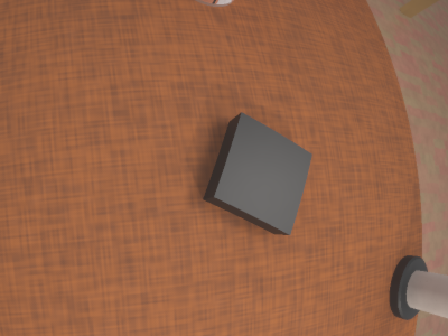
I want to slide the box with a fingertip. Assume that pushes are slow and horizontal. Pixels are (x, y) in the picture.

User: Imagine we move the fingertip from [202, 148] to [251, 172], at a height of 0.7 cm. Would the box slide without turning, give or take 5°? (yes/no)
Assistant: yes
